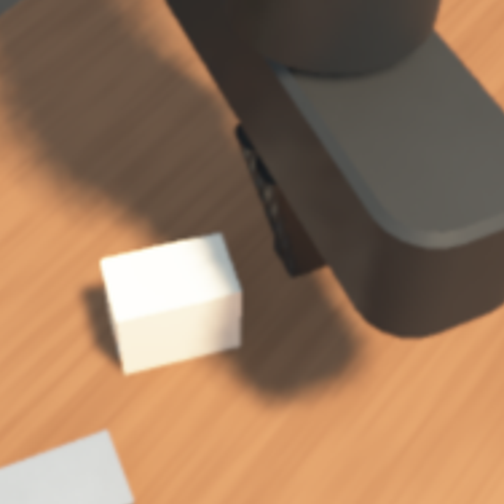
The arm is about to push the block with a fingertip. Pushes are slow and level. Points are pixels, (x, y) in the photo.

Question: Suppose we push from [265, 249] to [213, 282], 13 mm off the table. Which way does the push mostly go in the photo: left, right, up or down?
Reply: left

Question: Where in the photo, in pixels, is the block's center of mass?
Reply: [172, 304]

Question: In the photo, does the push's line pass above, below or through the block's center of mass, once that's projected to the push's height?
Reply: Through it

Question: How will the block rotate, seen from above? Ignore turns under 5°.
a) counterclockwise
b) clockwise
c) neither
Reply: c
